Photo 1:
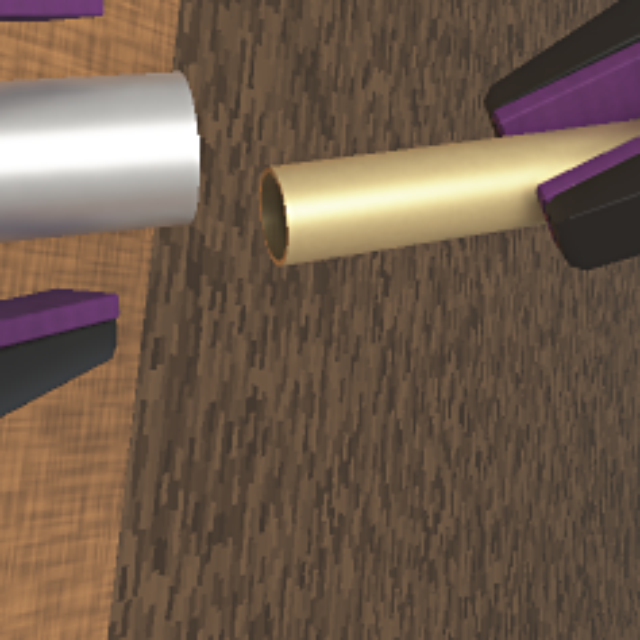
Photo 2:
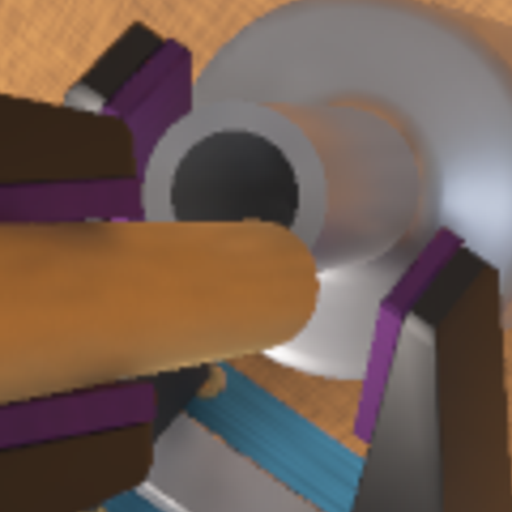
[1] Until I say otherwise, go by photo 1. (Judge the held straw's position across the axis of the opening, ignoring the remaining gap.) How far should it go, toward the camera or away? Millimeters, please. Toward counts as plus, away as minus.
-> -2.4 mm
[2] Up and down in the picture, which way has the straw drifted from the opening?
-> Down
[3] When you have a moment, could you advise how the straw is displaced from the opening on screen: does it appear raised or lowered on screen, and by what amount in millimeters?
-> Lowered, 7.5 mm
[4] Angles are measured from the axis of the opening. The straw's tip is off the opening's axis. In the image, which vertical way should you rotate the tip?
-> Up
